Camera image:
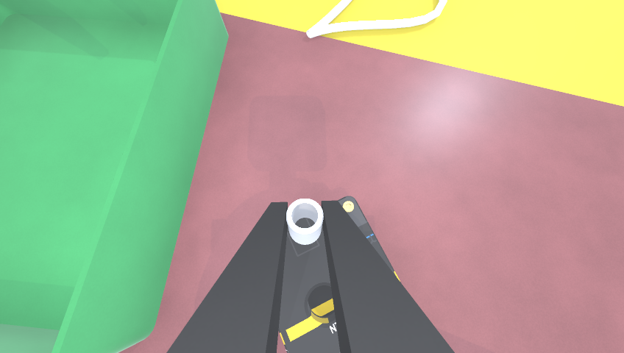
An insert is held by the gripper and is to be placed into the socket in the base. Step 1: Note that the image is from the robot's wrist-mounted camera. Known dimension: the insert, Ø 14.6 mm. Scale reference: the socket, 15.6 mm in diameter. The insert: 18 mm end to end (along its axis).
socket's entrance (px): (324, 304)
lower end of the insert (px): (305, 228)
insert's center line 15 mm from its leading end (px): (304, 217)
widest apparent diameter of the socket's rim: 38 px
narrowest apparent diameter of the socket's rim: 34 px
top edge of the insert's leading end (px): (305, 213)
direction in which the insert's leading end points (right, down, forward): [-0.02, 0.46, 0.89]
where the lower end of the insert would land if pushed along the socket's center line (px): (305, 230)
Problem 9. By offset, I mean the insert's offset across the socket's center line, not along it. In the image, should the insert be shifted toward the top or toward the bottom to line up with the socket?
Toward the bottom
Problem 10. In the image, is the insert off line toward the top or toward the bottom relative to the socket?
Toward the top
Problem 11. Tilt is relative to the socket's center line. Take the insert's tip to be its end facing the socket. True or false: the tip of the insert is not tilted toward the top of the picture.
True
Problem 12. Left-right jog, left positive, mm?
-8.9 mm
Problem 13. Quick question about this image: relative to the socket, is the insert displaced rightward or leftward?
It's displaced leftward.
